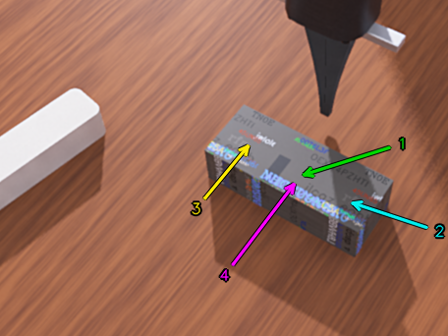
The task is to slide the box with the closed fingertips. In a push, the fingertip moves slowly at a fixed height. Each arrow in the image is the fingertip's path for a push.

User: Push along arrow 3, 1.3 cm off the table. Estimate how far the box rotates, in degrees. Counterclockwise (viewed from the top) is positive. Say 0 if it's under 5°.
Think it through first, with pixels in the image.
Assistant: The push goes from [204, 198] to [247, 146].
In the image, it goes mostly up.
The center of mass is at [297, 178].
The push's line passes left of the center of mass.
Pushing up, left of the center of mass, turns it clockwise.
Answer: -22
